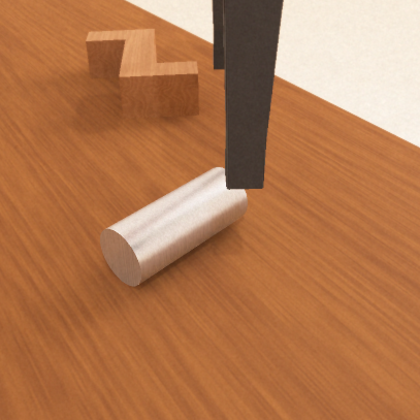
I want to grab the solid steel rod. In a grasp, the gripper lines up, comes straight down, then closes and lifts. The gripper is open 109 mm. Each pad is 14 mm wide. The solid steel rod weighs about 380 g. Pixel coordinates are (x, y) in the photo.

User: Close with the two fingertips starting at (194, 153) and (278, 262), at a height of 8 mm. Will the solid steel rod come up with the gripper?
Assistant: No.
